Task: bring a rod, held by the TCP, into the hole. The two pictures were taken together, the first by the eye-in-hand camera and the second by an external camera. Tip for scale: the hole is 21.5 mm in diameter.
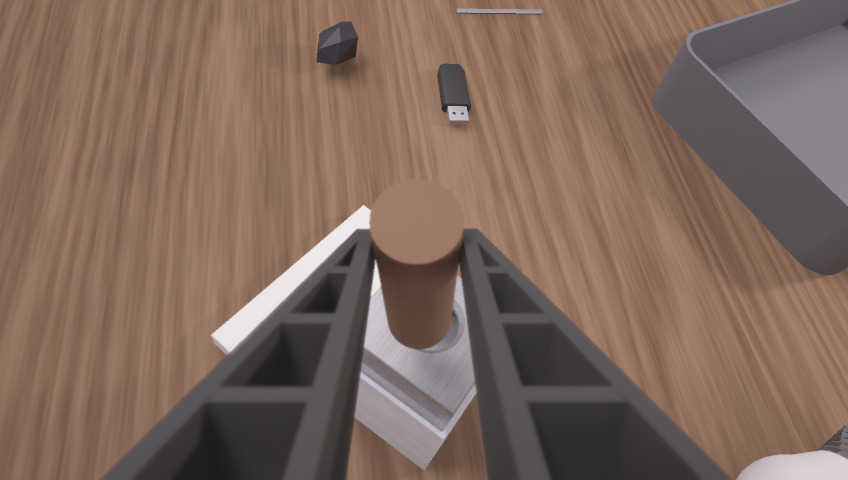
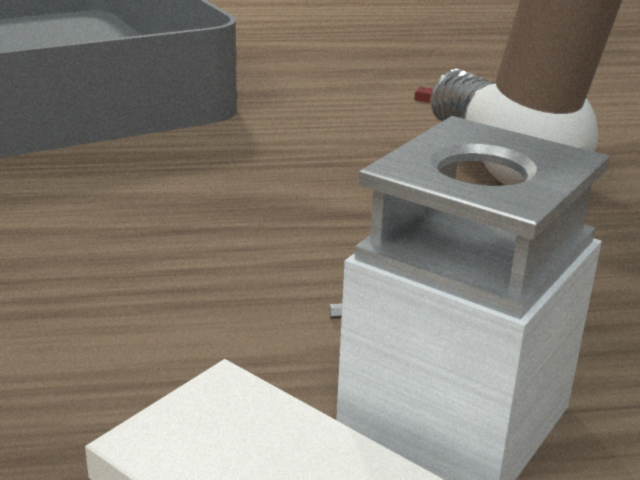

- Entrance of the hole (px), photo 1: [430, 319]
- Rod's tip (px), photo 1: [419, 318]
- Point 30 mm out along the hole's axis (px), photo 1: [443, 279]
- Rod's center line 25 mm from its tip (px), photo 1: [418, 291]
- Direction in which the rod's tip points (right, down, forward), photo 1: [0.00, 0.42, 0.91]
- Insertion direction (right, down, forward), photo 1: [-0.13, 0.53, 0.84]
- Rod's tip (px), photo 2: [539, 92]
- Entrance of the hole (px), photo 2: [483, 163]
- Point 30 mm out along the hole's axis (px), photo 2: [498, 40]
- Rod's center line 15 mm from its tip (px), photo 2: [560, 29]
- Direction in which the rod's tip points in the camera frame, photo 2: [-0.16, 0.81, 0.57]
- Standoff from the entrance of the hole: 20.4 mm
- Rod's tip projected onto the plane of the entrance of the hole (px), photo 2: [526, 175]
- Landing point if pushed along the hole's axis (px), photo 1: [412, 343]
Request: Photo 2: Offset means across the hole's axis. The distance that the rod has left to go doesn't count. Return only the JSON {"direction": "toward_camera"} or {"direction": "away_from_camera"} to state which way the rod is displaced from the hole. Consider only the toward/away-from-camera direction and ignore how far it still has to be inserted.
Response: {"direction": "toward_camera"}
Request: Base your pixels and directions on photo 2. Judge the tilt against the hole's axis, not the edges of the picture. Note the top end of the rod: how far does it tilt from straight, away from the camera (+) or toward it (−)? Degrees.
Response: -5°
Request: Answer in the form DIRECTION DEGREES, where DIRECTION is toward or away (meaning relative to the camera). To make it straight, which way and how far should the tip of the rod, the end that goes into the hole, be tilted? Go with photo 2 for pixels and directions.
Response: toward 5
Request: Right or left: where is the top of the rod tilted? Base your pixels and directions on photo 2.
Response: right
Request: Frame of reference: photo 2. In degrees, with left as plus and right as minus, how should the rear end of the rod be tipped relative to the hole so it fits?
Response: +9°
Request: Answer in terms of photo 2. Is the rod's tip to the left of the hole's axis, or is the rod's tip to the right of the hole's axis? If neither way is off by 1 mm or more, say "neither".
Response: Right
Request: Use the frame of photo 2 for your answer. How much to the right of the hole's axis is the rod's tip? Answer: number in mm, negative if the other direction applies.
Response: 10.3
